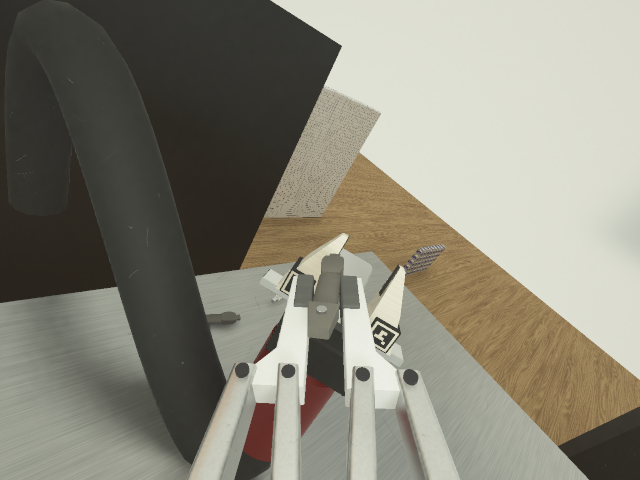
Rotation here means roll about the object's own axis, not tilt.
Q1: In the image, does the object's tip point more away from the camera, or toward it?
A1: away
